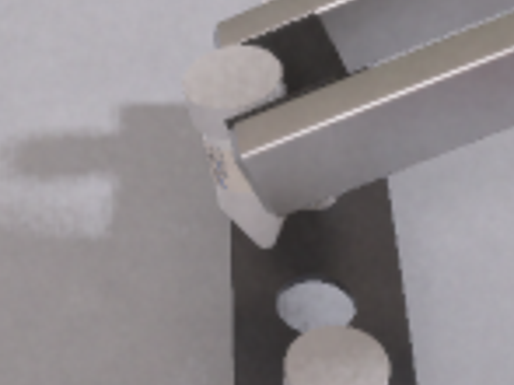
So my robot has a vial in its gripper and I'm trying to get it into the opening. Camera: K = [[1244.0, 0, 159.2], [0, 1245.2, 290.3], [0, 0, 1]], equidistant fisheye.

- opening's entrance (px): [316, 303]
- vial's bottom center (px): [266, 241]
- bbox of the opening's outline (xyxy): [276, 274, 355, 334]
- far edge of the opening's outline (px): [317, 274]
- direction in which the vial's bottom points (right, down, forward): [0.20, 0.66, 0.73]
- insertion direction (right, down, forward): [0.03, 0.66, 0.75]
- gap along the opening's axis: 10.4 mm
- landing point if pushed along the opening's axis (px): [264, 272]
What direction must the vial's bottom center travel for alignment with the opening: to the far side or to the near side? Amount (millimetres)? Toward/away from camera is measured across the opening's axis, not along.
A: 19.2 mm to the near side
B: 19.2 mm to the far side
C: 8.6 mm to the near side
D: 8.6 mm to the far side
C
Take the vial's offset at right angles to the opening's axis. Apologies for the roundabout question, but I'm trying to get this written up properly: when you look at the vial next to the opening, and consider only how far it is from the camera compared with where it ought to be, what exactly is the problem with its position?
It's too far from the camera
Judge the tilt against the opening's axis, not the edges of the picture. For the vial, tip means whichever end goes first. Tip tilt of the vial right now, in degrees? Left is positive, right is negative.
-10°
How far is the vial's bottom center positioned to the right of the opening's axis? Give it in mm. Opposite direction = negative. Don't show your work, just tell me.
-12.3
